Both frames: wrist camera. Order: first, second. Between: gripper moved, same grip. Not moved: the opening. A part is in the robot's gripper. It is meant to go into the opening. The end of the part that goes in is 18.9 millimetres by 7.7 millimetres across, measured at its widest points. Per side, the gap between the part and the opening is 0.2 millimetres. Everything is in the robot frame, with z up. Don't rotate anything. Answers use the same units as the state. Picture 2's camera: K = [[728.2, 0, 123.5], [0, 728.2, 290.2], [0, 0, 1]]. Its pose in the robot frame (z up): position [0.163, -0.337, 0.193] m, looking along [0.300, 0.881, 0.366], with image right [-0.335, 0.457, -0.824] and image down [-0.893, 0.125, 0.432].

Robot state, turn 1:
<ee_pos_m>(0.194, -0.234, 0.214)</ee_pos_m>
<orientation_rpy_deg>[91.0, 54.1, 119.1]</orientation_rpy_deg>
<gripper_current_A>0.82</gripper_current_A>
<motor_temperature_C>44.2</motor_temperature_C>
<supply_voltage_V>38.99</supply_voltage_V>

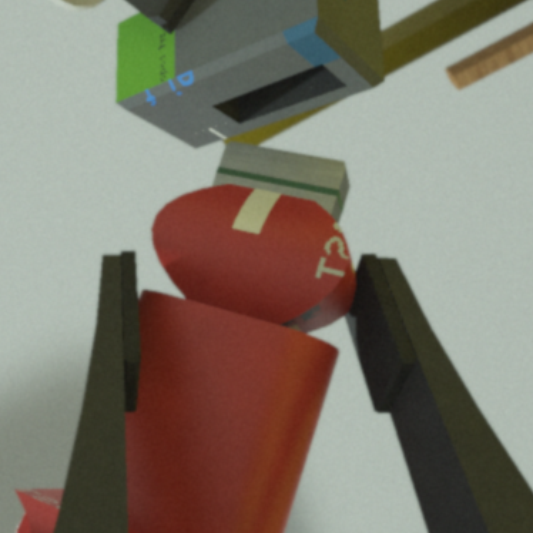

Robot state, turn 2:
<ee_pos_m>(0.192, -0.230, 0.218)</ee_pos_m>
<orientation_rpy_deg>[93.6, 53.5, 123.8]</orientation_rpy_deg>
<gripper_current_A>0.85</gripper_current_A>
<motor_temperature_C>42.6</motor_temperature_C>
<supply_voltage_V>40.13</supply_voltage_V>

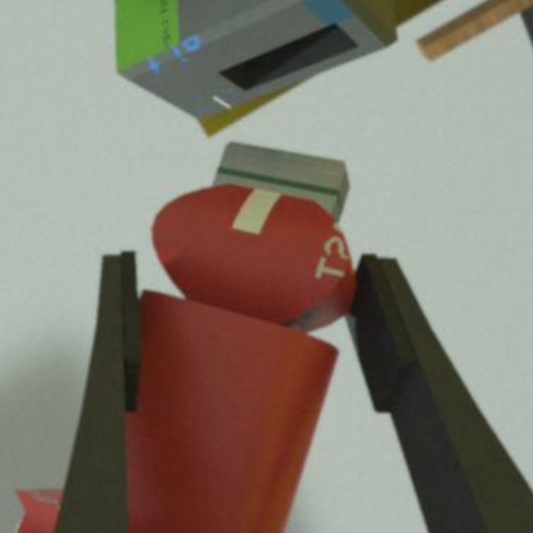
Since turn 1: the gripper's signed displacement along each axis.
(-0.002, 0.004, 0.004)

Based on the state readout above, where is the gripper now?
(0.192, -0.230, 0.218)
